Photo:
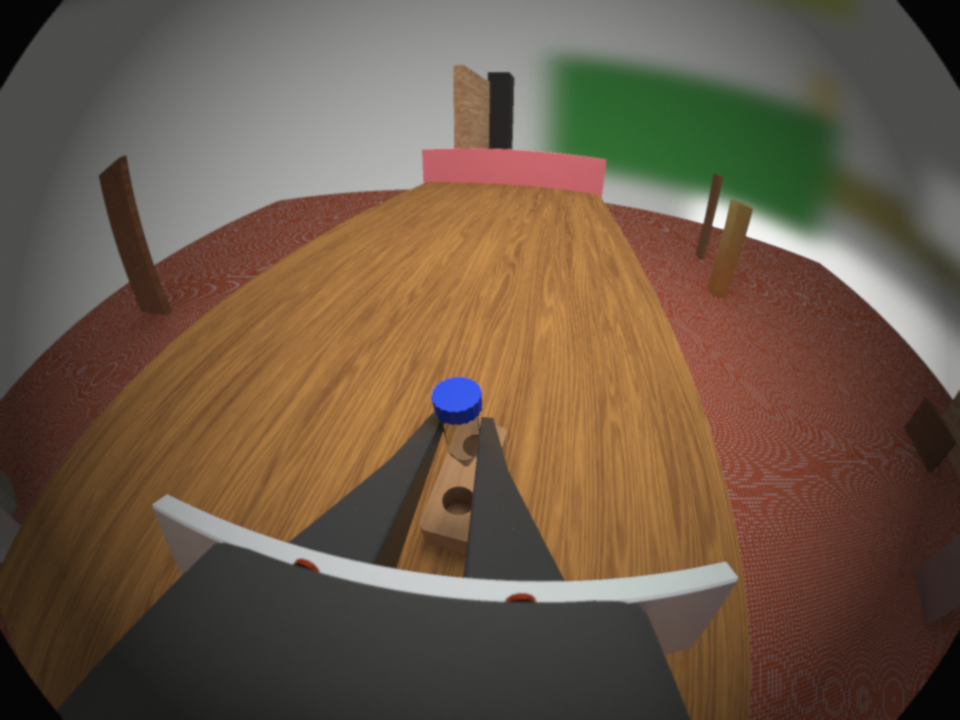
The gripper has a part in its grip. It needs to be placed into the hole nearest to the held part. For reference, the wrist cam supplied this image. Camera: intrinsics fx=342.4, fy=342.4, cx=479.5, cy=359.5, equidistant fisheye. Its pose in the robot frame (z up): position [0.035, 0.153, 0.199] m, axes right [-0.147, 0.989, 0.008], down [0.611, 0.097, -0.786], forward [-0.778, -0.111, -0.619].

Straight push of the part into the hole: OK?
Not yet. Tilt the part's tail end 4 degrees to the right, pivoting on its leading end. Shift the part 5.3 mm to the left and 1.7 mm further from the camera. Then guide it straight in.
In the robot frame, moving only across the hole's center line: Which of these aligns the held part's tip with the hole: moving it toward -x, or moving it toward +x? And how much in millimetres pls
-x, 0.4 mm
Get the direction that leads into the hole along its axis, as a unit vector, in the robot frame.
[0.00, 0.00, -1.00]
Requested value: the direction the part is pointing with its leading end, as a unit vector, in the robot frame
[-0.01, 0.06, -1.00]
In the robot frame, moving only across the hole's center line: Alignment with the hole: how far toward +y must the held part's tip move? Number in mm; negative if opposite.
-5.6
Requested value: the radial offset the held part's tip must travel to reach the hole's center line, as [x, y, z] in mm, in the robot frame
[-0.4, -5.6, 0.0]
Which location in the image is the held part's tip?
[466, 463]
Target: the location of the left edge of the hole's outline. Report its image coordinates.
[441, 501]
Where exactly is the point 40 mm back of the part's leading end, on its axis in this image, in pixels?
[457, 405]
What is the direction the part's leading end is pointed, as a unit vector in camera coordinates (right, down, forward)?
[0.06, 0.79, 0.62]
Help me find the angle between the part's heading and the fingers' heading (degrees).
62 degrees
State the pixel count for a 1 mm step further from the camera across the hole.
1.5
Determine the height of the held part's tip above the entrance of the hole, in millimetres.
40.3 mm
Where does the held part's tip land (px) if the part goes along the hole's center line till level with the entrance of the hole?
[468, 502]
